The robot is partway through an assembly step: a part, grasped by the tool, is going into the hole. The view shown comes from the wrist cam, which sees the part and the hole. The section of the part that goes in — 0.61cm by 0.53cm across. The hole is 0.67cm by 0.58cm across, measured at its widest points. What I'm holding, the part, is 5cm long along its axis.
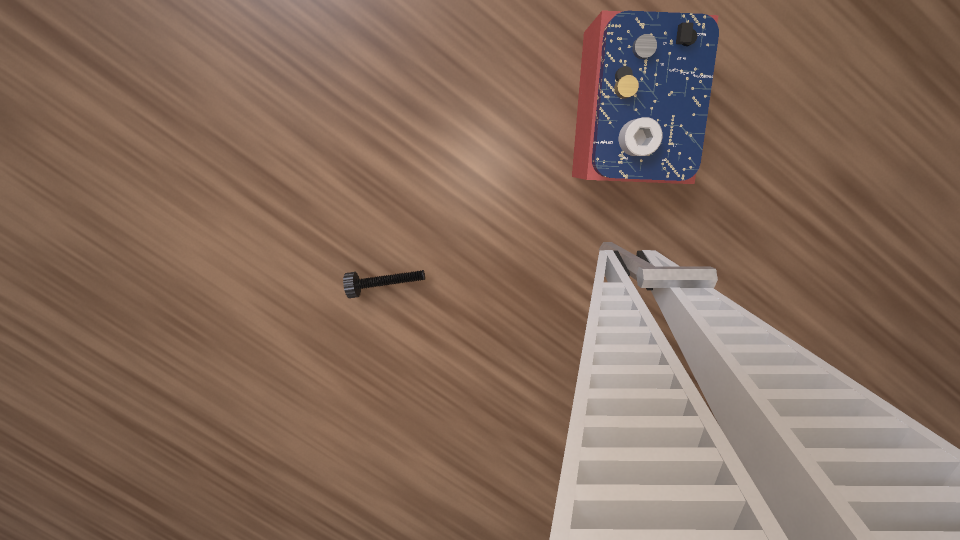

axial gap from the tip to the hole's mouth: 1.5 mm
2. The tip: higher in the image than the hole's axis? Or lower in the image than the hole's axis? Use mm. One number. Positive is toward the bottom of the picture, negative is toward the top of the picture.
41.4
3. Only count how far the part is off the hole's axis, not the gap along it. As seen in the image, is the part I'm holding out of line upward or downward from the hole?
downward
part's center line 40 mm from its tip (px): (642, 271)
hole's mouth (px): (644, 136)
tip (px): (606, 249)
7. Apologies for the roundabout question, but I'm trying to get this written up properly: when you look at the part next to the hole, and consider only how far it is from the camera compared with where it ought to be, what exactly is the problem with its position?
It's too close to the camera
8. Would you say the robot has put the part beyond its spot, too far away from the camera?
No
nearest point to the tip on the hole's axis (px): (645, 136)
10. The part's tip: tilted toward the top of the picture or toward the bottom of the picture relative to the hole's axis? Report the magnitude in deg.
down, 1°
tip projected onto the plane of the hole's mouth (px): (605, 248)
